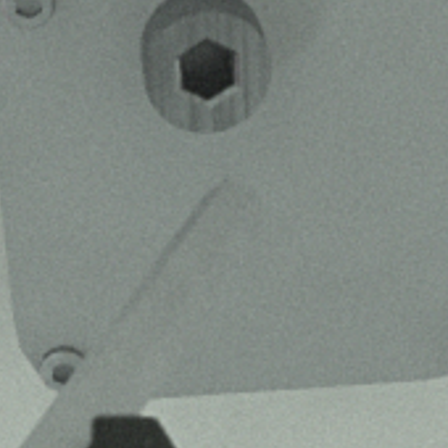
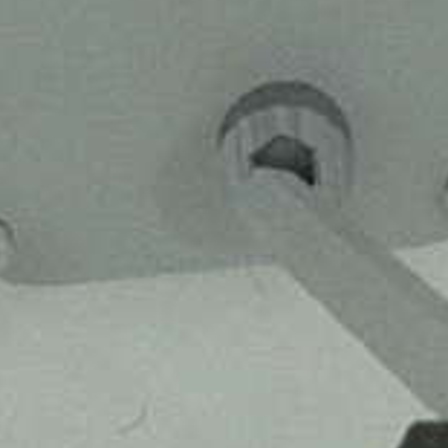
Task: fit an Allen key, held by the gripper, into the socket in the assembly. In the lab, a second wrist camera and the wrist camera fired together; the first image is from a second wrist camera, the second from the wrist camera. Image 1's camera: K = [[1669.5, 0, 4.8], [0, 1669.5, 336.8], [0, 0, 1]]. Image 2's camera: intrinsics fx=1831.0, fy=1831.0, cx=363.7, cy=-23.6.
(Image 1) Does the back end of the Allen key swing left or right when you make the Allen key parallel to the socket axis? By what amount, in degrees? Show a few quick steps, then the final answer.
Tip at (235, 206)
30 mm back along its center line: (131, 357)
If it were straight, that would be at (267, 365)
The difference has a component of 132.2 px left
At about 12.55 px/mm, that's 132.2 / 12.55 = 10.5 mm
Its back end leans asin(10.5 / 30) = 20° that way, so its tip points right
So: Right, 20°
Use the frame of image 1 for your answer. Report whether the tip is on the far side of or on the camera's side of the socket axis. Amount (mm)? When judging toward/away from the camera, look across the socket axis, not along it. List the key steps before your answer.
Image 1: tip at (235, 206), socket at (207, 73)
Image 2: tip at (265, 198), socket at (284, 172)
Let g be the gap along the axis, d the offset away from image 1's camera, and s the offset to the right in image 1
s ≈ 0.0 mm
In image 1 it looks 12.8 mm out along the axis: 0.36 g + 0.93 d = 12.8
In image 2 it looks 2.2 mm out along the axis: 0.33 g - 0.9 d + 0.27 s = 2.2
Solving: g = 21.5 mm, d = 5.4 mm
So: Far side, 5.4 mm
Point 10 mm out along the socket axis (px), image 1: (214, 109)
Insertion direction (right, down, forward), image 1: [0.03, -0.49, 0.87]
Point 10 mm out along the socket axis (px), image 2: (283, 209)
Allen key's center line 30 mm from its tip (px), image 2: (413, 330)
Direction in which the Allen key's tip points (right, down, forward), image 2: [-0.39, -0.19, 0.90]
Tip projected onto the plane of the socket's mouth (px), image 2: (269, 119)
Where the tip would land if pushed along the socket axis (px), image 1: (217, 121)
